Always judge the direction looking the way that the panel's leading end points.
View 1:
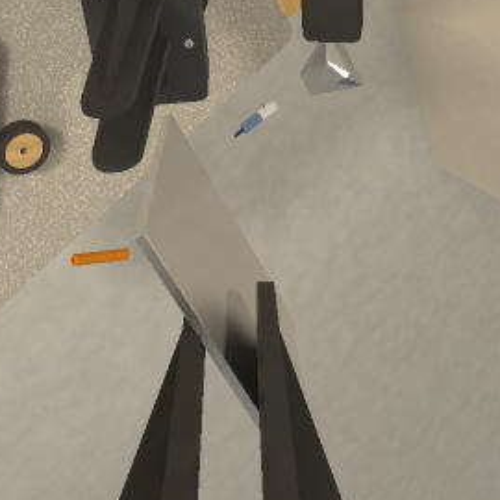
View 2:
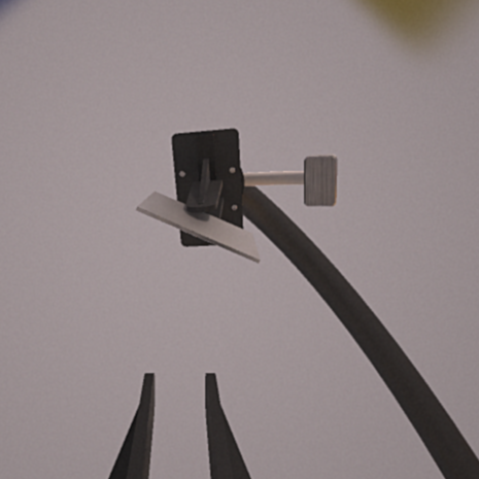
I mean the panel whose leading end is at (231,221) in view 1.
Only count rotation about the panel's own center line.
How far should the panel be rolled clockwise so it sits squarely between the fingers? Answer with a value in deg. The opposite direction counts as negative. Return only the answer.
+28
